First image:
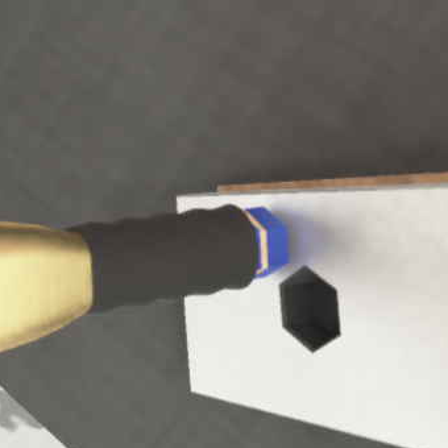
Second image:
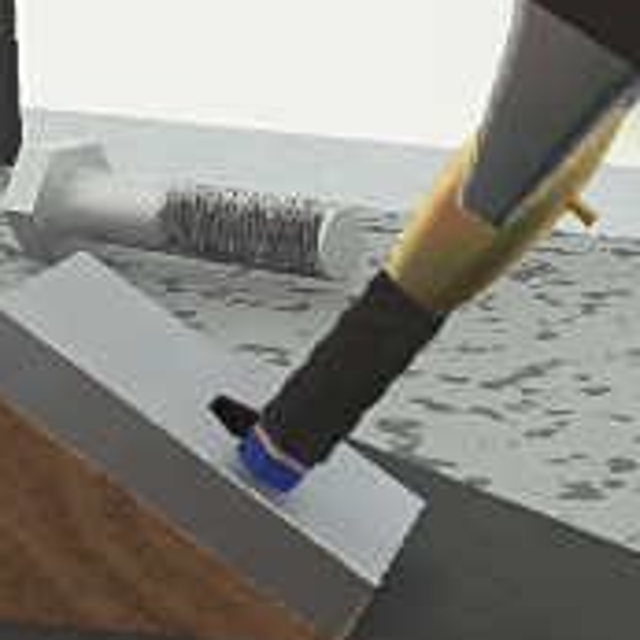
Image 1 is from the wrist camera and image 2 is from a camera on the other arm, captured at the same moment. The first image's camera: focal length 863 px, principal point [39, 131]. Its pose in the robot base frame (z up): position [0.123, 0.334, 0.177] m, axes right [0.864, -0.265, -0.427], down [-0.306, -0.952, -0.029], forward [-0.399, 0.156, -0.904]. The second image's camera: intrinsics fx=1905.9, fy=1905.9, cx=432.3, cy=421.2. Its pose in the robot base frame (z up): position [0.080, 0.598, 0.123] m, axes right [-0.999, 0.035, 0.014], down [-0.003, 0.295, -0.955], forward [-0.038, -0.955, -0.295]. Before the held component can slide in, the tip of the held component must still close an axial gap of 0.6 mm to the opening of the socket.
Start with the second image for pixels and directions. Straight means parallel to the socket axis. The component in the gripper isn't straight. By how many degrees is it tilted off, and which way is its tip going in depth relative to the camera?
1.6°, tip toward the camera
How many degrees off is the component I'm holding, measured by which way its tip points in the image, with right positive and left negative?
-4.6°
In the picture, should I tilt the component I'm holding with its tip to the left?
No
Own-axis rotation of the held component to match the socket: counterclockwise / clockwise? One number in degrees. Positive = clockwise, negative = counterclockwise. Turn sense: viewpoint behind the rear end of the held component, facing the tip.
-5.1
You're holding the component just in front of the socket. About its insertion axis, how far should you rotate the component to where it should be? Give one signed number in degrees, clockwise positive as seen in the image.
-5.1°
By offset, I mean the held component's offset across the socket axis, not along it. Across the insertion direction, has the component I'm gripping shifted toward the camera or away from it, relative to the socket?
It has shifted toward the camera.
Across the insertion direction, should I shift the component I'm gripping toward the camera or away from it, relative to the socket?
I should shift it away from the camera.
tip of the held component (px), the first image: [267, 241]
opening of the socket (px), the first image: [308, 309]
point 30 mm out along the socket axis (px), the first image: [156, 336]
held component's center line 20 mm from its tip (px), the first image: [165, 257]
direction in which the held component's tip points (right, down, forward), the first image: [0.90, -0.06, 0.44]
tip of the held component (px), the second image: [265, 468]
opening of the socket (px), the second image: [244, 422]
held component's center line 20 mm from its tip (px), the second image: [349, 371]
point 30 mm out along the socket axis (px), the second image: [352, 270]
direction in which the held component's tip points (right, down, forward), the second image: [-0.63, 0.71, 0.31]
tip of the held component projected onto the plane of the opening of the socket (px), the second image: [263, 471]
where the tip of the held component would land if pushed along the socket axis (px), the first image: [269, 241]
